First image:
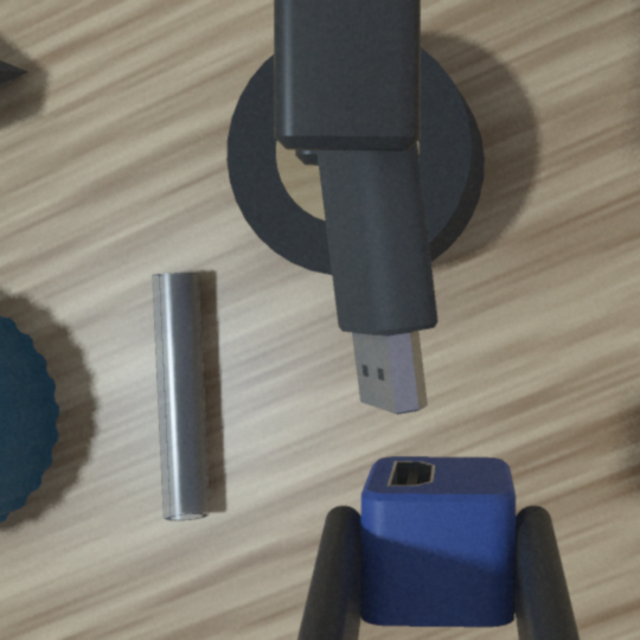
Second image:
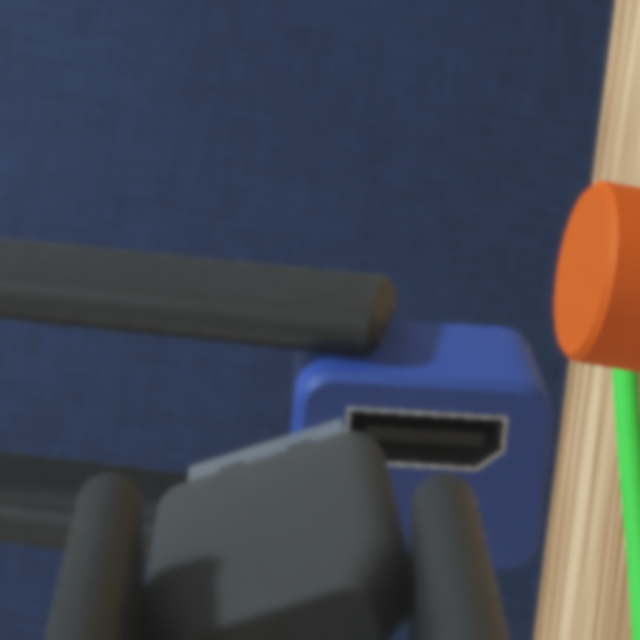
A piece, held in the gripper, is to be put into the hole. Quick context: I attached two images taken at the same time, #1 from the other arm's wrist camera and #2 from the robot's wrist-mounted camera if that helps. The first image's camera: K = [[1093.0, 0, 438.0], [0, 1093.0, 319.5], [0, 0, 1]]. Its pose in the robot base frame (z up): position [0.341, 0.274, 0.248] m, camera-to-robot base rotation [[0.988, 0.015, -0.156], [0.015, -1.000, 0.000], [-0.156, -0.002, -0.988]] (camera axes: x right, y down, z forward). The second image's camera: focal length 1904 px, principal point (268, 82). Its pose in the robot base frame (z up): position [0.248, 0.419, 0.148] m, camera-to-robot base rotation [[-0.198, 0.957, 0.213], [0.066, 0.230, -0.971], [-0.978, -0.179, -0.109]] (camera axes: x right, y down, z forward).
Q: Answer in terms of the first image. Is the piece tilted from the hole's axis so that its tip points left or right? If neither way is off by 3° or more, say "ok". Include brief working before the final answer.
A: Tip at (395, 405)
20 mm back along its center line: (375, 234)
If it were straight, that would be at (395, 233)
The difference has a component of 20.8 px left
At about 8.7 px/mm, that's 20.8 / 8.7 = 2.4 mm
Its tail end leans asin(2.4 / 20) = 7° that way, so its tip points right
Final answer: right
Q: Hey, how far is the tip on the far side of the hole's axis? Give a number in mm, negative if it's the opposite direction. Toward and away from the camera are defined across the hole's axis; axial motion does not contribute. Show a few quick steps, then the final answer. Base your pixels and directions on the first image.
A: The first image: tip at (395, 405), hole at (412, 473)
The second image: tip at (273, 465), hole at (425, 439)
Let g be the gap along the axis, d the offset away from the first image's camera, and s the offset to the right in the first image
s ≈ -2.1 mm
In the first image it looks 7.8 mm out along the axis: 0.98 g + 0.21 d = 7.8
In the second image it looks -13.5 mm across the axis (right is positive): 0.98 d - 0.2 s = -13.5
Solving: g = 11.0 mm, d = -14.2 mm
Final answer: -14.2
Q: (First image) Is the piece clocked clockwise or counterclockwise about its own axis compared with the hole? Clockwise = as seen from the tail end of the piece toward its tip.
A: counterclockwise
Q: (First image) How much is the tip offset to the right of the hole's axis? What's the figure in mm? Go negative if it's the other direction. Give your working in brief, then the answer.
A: Tip at (395, 405), hole at (412, 473)
Gap along the axis ≈ 11.0 mm
Pushed straight in, it lands at (395, 499)
Its miss has a component of 16.8 px left
Scale that way ≈ 8.09 px/mm
Offset = 16.8 / 8.09 = 2.1 mm
Final answer: -2.1
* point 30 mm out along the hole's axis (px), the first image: (413, 242)
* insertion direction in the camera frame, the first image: [0.00, 1.00, 0.07]
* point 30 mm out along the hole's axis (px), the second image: (453, 592)
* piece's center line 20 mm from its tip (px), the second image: (275, 542)
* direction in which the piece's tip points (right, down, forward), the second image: [-0.01, -0.10, 1.00]
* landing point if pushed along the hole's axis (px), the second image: (273, 416)
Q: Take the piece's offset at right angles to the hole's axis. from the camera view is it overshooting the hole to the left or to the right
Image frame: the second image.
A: to the left
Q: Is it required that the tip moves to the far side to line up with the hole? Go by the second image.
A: yes
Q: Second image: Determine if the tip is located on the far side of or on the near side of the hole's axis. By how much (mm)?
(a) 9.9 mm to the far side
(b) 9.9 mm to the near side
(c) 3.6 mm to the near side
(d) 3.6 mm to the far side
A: c
